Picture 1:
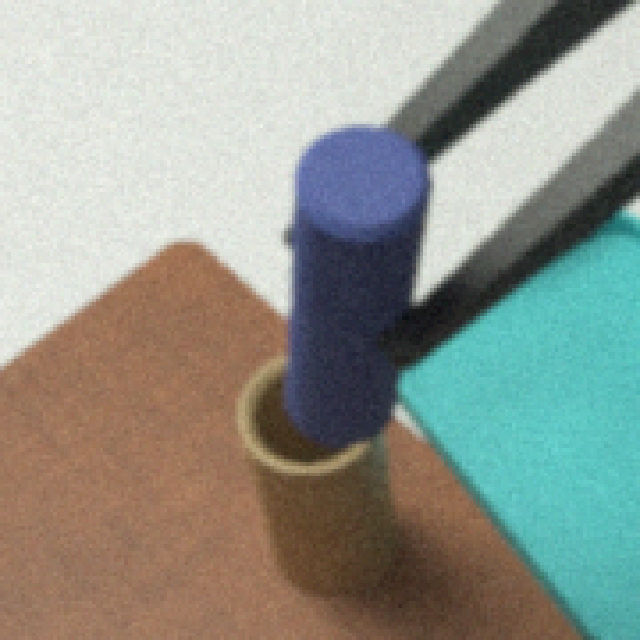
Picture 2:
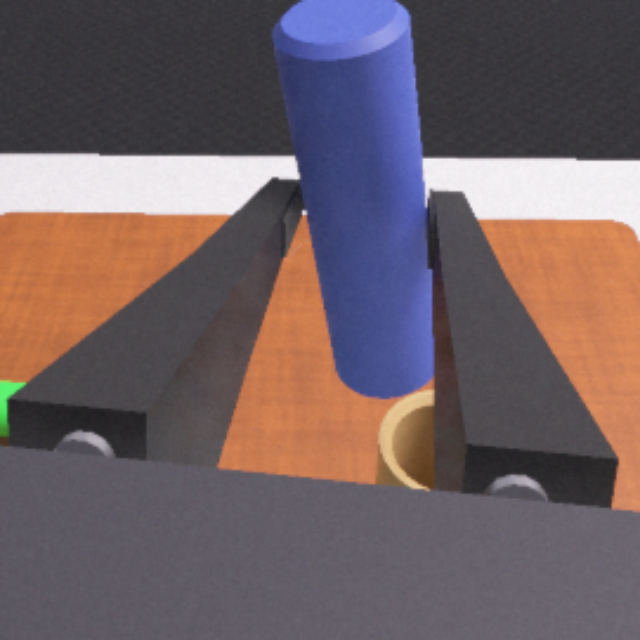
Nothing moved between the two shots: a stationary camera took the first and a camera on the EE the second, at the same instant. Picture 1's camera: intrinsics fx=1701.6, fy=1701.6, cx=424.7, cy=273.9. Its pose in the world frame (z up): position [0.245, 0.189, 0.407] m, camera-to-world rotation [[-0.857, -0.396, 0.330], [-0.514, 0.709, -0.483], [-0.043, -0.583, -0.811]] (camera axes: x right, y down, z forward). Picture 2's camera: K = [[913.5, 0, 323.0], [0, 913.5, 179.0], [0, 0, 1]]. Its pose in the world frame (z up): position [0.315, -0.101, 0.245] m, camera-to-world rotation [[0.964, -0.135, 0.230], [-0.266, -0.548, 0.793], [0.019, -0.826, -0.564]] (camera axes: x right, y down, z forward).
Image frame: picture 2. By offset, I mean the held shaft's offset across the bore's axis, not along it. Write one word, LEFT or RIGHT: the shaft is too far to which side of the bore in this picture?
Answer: LEFT
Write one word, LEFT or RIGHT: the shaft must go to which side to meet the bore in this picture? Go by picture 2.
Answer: RIGHT
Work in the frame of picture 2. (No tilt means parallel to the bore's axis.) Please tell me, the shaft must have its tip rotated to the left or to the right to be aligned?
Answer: To the left.
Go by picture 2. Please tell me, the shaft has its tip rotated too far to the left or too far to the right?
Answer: Too far to the right.
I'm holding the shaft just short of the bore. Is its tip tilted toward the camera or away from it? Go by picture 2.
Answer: Away from the camera.
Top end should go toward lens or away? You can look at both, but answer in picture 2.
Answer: away
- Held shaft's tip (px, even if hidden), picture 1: [341, 400]
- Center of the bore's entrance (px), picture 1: [310, 410]
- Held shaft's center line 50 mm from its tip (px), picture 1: [353, 286]
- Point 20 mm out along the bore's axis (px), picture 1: [301, 364]
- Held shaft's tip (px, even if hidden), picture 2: [387, 363]
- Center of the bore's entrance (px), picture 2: [448, 441]
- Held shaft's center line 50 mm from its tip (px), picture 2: [363, 191]
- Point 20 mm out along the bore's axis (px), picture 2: [456, 384]
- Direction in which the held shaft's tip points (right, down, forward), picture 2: [0.14, 0.80, 0.58]
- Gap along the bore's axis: 25 mm
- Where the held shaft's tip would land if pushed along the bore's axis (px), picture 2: [382, 435]
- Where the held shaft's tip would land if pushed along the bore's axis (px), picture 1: [350, 457]
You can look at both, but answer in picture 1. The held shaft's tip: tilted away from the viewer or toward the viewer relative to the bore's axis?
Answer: Away
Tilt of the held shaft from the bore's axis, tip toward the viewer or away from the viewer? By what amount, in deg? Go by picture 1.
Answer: Away, 7 degrees
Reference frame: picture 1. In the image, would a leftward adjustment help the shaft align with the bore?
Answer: Yes
